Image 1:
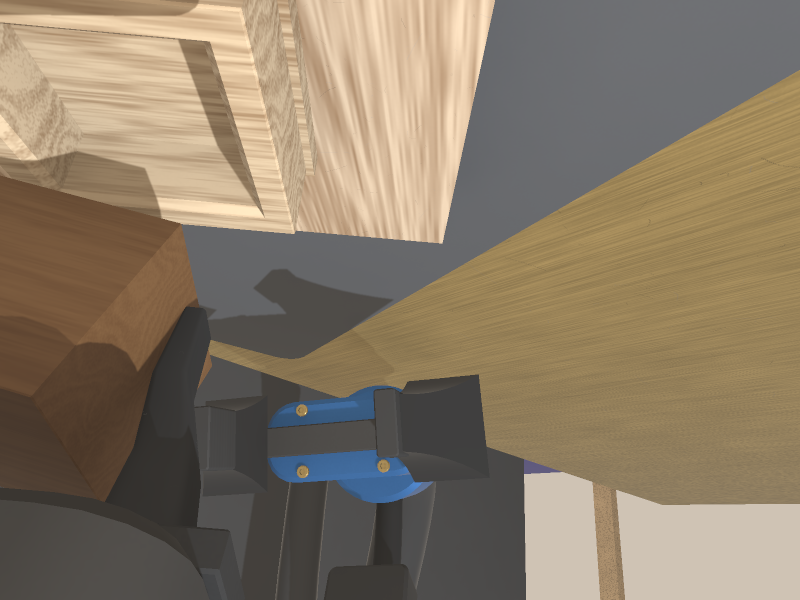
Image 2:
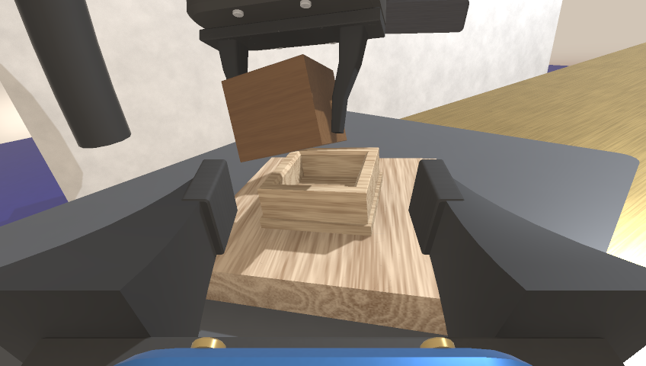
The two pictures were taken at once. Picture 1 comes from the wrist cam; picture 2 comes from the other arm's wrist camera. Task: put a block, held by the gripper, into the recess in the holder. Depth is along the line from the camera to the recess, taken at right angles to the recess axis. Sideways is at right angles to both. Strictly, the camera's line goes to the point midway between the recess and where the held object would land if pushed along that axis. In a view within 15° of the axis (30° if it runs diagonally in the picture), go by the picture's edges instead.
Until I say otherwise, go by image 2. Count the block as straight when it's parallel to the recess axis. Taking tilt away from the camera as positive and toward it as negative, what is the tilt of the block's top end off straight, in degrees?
+21.4°
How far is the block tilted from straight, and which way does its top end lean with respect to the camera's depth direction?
21.4 degrees, top end away from the camera
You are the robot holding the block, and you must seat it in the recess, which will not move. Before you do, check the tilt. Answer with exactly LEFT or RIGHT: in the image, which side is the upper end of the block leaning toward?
LEFT
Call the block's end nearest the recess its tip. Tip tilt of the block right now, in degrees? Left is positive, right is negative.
-4.3°
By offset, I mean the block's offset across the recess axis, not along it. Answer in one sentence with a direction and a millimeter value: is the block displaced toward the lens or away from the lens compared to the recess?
It is displaced 19 mm toward the lens.
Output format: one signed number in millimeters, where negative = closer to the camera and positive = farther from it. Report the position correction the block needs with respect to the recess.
19
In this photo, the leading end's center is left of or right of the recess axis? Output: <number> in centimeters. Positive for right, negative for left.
-1.4
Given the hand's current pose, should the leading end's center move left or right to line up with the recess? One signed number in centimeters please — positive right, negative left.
1.4
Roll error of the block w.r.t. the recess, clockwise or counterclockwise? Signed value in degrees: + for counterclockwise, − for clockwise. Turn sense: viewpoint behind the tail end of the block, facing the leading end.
-1.0
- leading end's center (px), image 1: [104, 277]
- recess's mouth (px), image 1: [116, 136]
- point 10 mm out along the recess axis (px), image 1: [101, 177]
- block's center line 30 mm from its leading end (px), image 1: [5, 384]
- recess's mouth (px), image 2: [323, 166]
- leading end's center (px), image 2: [297, 150]
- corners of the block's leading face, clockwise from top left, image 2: [240, 162], [322, 144], [347, 140], [280, 154]
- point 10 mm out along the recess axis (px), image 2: [321, 151]
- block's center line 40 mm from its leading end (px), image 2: [281, 76]
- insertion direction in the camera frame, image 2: [0.11, 0.88, 0.46]
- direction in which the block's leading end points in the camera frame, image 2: [0.21, 0.97, 0.11]
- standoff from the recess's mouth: 2.0 cm
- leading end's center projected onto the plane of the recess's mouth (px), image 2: [302, 183]
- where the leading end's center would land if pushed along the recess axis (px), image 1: [130, 201]
